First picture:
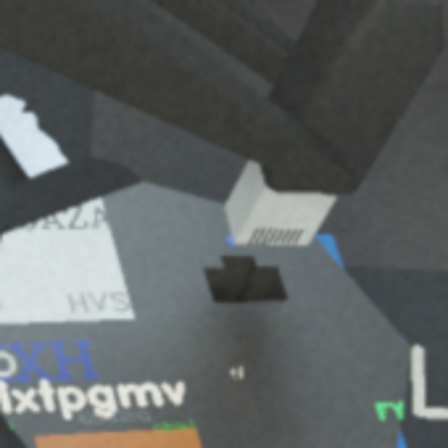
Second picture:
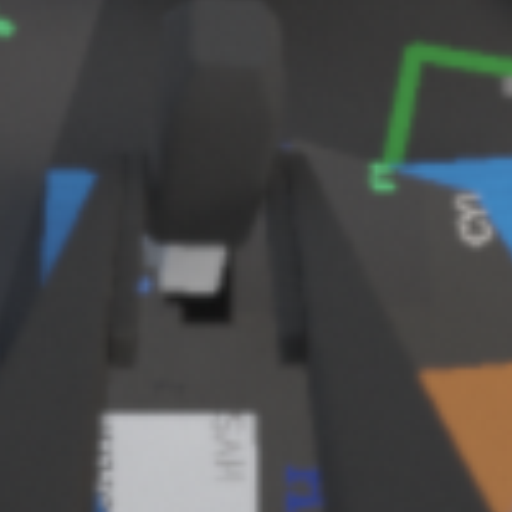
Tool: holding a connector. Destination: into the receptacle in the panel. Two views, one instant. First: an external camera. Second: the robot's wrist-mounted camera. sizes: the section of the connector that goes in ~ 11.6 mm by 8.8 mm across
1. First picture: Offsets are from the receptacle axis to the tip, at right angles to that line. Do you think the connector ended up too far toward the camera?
No
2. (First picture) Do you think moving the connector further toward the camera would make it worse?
No
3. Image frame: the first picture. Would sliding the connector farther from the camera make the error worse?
Yes
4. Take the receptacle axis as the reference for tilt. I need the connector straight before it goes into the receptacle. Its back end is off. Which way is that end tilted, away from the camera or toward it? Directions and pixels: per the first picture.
Toward the camera.
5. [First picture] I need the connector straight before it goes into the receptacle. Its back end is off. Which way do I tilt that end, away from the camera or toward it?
Away from the camera.
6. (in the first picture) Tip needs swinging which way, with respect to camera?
Toward the camera.
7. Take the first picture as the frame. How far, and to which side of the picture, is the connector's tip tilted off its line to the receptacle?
6° to the left
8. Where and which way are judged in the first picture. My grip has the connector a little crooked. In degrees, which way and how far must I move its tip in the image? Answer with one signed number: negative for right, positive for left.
-6°
